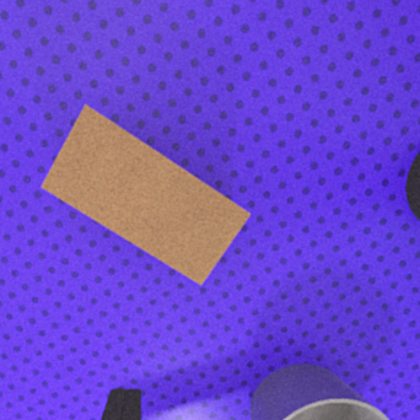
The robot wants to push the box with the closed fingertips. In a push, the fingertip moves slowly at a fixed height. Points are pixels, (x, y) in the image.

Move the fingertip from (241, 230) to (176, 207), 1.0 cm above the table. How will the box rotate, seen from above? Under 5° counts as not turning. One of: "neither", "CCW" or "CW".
neither
